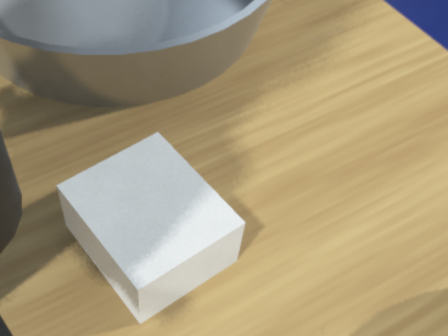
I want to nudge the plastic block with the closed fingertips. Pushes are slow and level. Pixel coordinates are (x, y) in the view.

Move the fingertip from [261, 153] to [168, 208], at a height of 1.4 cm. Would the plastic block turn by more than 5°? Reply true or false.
false
